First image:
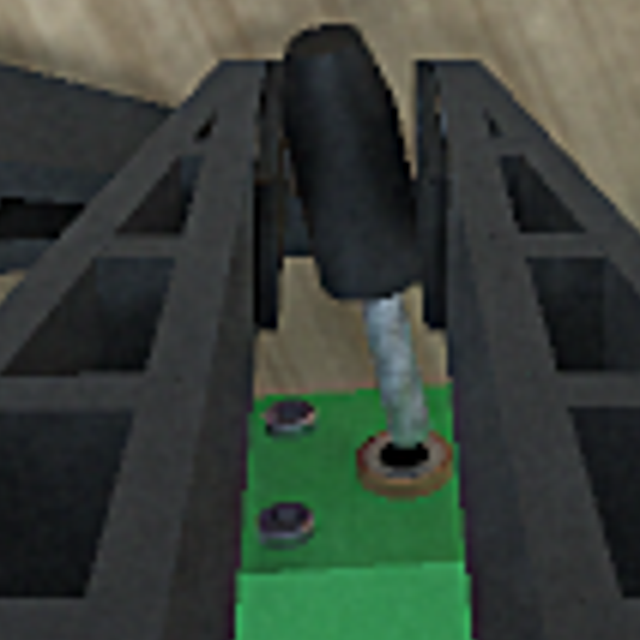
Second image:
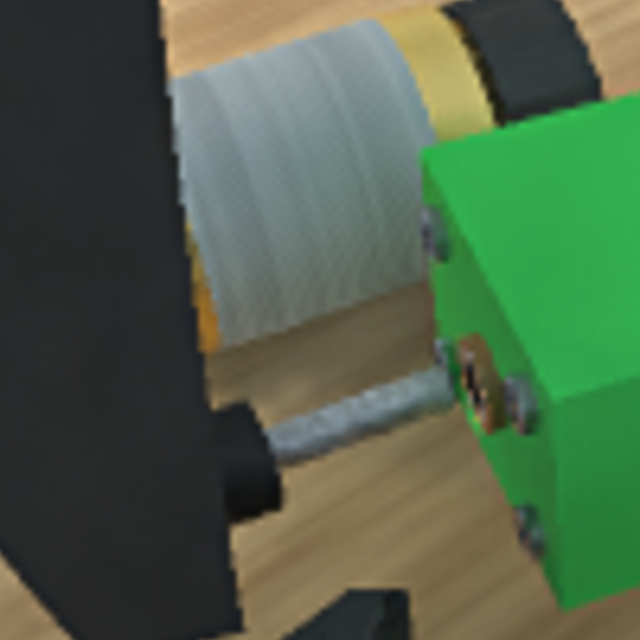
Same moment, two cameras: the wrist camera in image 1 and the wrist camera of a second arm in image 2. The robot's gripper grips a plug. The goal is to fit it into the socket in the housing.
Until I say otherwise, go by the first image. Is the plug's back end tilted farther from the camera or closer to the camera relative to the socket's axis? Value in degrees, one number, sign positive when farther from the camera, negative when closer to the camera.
-3
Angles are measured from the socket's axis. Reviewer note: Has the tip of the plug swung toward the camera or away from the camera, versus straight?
The tip has swung 3° away from the camera.
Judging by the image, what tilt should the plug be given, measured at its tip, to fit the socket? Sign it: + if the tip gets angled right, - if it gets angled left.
-7°
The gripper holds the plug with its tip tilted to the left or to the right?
The tip is tilted to the right.
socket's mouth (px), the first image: [404, 454]
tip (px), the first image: [411, 437]
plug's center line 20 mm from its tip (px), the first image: [370, 251]
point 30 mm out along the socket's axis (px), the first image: [380, 159]
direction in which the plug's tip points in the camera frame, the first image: [0.20, 0.93, 0.30]
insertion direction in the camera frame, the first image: [0.08, 0.96, 0.25]
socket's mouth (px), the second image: [473, 386]
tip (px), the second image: [451, 385]
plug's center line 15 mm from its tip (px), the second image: [295, 442]
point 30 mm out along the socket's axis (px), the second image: [147, 485]
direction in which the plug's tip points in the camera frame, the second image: [0.86, -0.33, 0.39]
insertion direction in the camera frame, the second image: [0.92, -0.29, 0.27]
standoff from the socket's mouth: 1.8 mm
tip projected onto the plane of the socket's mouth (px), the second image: [470, 379]
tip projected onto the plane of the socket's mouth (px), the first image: [413, 454]
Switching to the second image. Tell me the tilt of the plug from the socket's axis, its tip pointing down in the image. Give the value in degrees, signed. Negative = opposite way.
-3
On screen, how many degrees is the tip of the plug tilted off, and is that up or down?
3°, up
